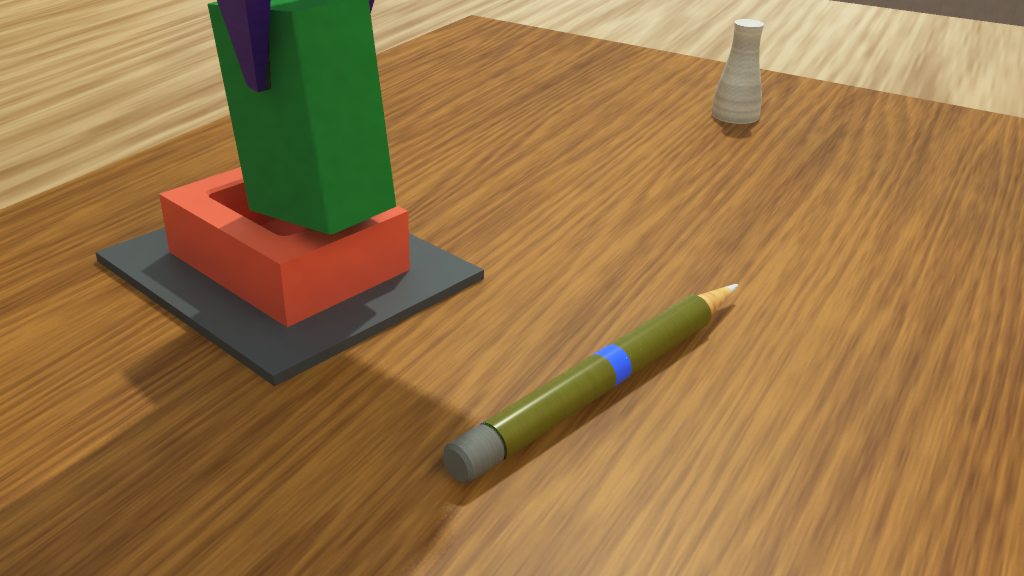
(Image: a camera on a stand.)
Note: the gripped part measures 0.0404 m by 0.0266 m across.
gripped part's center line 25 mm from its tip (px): (308, 128)
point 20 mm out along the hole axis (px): (274, 141)
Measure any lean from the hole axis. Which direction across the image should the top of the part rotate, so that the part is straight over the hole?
Right
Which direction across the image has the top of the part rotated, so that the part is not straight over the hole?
Left
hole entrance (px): (280, 199)
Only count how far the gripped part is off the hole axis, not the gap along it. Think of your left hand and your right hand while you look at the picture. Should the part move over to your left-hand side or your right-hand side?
It should move over to the left-hand side.
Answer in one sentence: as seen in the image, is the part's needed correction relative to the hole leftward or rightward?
Its needed correction is leftward.
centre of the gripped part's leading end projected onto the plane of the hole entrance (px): (322, 218)
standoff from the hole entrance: 4 mm
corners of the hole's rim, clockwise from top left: (205, 192), (278, 167), (357, 206), (283, 236)
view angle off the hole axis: 64.8°
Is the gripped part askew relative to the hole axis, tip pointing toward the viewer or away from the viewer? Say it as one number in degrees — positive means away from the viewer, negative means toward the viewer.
-6.4
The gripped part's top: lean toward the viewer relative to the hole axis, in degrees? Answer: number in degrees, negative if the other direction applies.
-6.4
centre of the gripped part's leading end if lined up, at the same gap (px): (279, 188)
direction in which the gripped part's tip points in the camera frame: [0.07, 0.90, 0.43]
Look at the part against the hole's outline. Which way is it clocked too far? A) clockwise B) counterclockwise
B
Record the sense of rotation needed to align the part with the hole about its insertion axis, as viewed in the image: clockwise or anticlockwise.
clockwise
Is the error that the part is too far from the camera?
No
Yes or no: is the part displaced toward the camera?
Yes
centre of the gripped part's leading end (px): (322, 207)
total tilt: 7.8°
